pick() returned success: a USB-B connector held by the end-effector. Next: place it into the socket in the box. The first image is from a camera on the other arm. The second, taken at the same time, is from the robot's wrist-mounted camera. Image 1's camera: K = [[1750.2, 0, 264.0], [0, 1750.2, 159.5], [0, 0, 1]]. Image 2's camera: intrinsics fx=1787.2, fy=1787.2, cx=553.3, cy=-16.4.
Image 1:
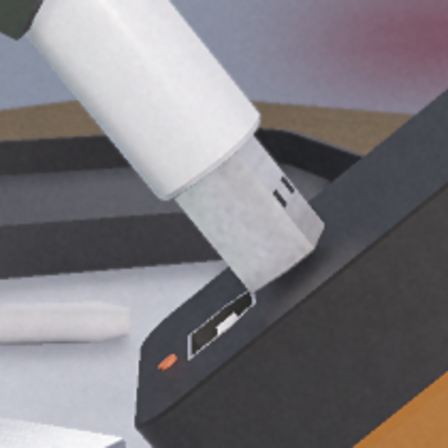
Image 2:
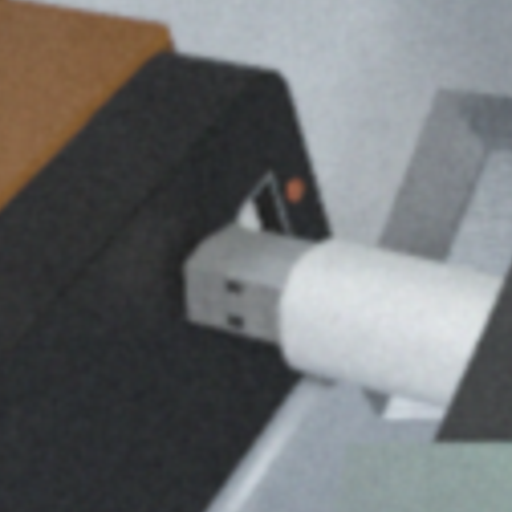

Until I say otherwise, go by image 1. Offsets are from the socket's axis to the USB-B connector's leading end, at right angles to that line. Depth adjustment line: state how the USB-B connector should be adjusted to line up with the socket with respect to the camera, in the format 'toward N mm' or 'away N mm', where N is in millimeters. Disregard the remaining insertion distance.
away 3.9 mm
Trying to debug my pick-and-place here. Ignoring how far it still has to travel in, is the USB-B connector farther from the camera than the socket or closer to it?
Closer
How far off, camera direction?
3.9 mm too close to the camera.
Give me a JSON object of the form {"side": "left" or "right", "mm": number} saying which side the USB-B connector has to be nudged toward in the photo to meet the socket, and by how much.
{"side": "left", "mm": 9.0}
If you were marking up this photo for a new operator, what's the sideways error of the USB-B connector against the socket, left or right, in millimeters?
Right, 9.0 mm
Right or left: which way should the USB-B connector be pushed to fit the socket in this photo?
It should be pushed to the left.
